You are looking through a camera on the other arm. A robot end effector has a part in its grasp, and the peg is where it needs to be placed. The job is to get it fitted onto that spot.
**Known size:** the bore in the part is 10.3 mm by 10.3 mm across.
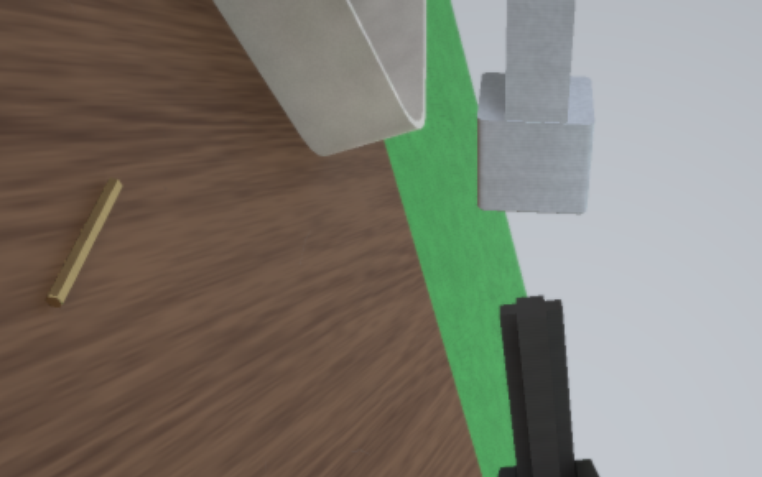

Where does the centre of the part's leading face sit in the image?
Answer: [532, 186]
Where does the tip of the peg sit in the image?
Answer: [530, 307]
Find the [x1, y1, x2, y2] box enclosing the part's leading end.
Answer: [476, 159, 587, 215]
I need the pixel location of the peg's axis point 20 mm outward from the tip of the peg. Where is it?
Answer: [517, 170]
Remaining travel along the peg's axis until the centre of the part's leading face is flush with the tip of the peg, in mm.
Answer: 19 mm
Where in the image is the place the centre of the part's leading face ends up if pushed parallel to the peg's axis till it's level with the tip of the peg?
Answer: [543, 316]
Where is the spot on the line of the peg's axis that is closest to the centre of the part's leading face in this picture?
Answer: [518, 180]
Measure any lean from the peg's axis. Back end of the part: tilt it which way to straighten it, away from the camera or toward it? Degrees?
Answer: Away from the camera, 15°
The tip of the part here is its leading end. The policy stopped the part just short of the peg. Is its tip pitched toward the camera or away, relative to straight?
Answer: Its tip is pitched away from the camera.
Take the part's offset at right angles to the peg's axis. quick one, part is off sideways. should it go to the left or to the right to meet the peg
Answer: to the left
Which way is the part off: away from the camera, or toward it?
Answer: toward
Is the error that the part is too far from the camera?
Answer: No
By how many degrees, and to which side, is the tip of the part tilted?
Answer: 7° to the left
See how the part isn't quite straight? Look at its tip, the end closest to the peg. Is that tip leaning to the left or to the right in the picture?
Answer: Left
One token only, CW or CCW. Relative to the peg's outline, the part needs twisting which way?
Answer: CCW
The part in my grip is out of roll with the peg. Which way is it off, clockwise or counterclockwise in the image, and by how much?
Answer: Clockwise, by 3°.
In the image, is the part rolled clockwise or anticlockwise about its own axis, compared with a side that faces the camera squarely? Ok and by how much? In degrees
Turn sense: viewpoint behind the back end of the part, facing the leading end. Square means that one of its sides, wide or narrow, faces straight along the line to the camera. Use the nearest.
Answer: Anticlockwise, 1°
